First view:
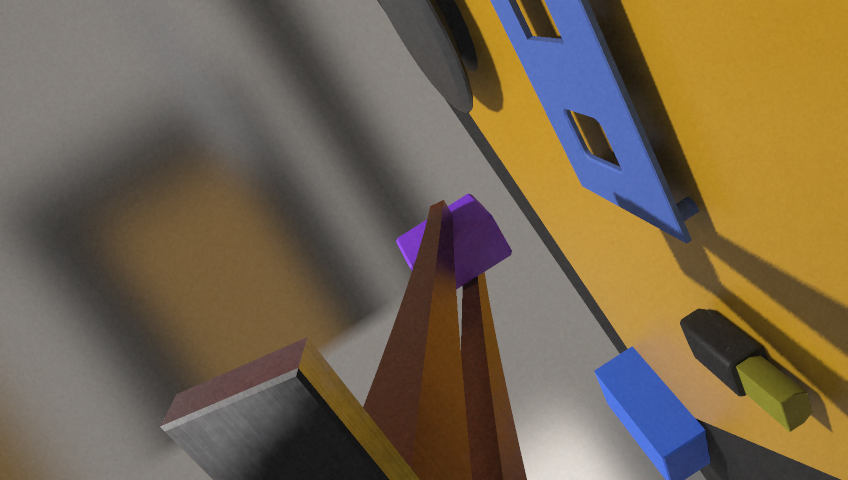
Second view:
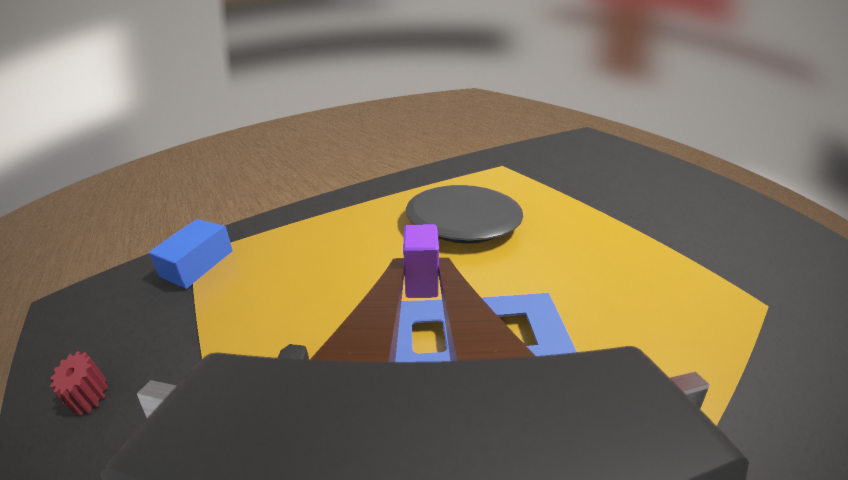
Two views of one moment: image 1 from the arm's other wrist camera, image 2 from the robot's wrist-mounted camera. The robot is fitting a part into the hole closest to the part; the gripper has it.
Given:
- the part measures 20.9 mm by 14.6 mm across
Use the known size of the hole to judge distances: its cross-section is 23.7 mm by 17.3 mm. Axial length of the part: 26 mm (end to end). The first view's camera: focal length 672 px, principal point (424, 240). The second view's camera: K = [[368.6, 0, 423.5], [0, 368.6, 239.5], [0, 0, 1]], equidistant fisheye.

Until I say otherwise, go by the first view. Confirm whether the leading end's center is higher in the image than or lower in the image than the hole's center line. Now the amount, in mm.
lower, 4.1 mm

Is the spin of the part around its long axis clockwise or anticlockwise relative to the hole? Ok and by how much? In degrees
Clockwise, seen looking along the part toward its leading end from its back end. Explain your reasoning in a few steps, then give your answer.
Across its leading end, its midline runs from (481, 204) to (501, 239)
Matched to the hole, that would run from (480, 203) to (501, 239)
So it's rolled about 2° clockwise
Final answer: clockwise, 2 deg
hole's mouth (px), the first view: (591, 140)
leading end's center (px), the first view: (491, 221)
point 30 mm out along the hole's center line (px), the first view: (504, 196)
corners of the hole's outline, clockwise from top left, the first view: (562, 109), (598, 121), (623, 174), (585, 157)
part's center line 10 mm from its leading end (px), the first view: (461, 240)
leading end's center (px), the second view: (421, 284)
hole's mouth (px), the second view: (428, 335)
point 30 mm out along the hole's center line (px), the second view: (428, 292)
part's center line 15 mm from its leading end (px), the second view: (421, 257)
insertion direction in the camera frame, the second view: [0.01, 0.85, 0.52]
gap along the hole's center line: 37.2 mm
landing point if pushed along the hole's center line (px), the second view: (422, 339)
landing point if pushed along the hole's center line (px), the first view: (600, 151)

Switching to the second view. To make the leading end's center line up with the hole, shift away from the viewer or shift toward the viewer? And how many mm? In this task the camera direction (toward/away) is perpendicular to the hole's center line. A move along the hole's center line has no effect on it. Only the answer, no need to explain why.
away, 3.0 mm

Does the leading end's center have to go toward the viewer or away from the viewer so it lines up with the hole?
away
